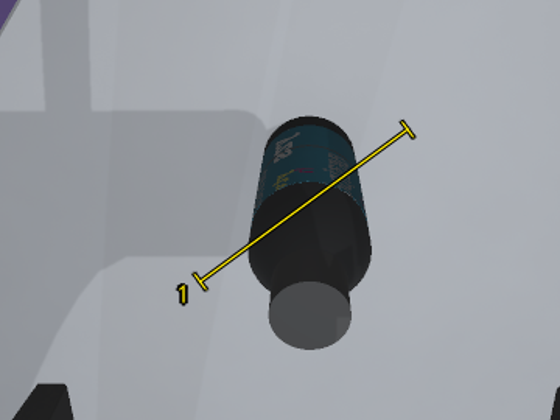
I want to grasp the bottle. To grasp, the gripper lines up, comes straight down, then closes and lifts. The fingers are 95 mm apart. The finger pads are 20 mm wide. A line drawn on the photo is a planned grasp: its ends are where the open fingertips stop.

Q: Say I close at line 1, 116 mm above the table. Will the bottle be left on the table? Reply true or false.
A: true
